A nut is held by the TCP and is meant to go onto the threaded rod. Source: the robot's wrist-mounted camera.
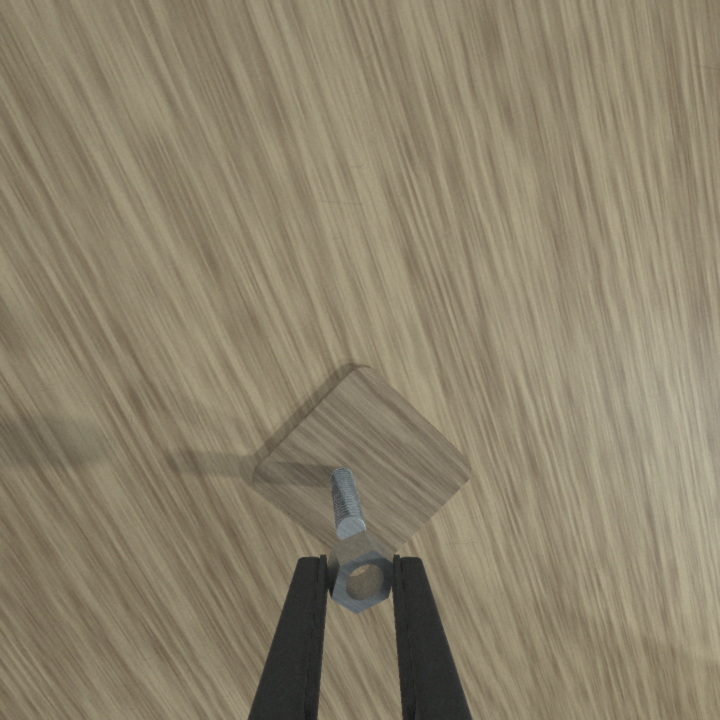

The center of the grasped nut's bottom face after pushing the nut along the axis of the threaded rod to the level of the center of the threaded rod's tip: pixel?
[348, 521]

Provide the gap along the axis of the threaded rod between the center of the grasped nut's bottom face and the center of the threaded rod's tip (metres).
0.018 m

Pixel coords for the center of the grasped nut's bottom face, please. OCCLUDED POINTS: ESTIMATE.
[355, 559]

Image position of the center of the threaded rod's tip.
[351, 530]

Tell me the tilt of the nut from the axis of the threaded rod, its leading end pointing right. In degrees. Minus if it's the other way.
-9

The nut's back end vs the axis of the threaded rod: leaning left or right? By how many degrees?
right, 9 degrees

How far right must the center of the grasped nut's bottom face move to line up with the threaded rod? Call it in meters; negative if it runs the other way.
0.000

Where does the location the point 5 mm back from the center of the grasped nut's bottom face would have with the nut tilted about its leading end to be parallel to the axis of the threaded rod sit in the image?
[357, 573]

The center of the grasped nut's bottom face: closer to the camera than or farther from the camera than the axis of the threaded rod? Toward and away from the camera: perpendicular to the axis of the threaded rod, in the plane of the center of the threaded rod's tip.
closer

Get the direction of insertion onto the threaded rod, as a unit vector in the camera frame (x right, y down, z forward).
[-0.14, -0.19, 0.97]

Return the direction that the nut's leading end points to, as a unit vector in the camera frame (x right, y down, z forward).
[-0.30, -0.18, 0.94]

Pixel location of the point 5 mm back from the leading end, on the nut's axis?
[360, 572]

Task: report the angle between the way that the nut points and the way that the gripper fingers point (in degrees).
22 degrees
